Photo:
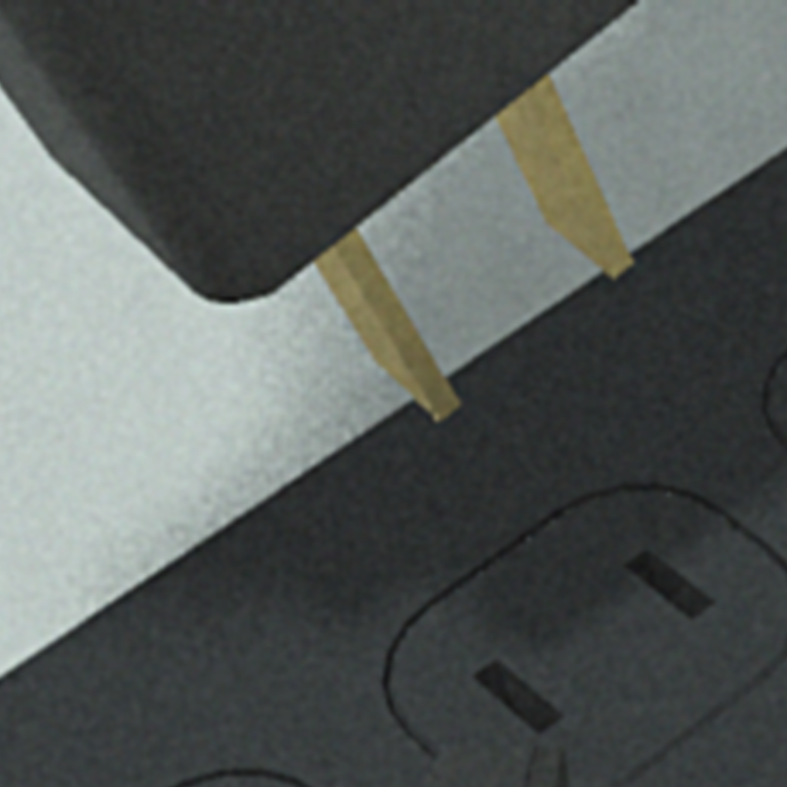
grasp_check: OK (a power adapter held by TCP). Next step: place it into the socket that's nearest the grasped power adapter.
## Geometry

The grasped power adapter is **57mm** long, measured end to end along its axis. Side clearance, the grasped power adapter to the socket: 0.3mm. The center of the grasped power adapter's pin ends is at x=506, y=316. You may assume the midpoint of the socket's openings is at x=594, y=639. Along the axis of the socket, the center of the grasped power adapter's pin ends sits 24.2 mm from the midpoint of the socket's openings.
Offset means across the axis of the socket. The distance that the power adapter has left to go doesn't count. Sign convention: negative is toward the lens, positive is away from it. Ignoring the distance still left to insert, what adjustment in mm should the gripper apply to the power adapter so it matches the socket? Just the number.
-3.3
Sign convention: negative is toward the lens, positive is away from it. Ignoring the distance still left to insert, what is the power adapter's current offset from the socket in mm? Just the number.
3.3
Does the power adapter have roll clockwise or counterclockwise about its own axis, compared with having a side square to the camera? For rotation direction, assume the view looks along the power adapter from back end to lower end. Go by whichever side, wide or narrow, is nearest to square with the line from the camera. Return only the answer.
Counterclockwise
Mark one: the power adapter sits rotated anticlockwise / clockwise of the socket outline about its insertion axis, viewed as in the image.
clockwise
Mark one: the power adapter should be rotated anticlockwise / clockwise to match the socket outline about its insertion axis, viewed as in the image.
anticlockwise
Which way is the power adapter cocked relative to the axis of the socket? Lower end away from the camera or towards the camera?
Away
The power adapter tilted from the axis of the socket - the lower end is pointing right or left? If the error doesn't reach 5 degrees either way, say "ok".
Right
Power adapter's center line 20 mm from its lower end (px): x=363, y=46
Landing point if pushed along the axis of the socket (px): x=588, y=600
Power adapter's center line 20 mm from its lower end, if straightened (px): x=416, y=6
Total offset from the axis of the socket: 3.3 mm
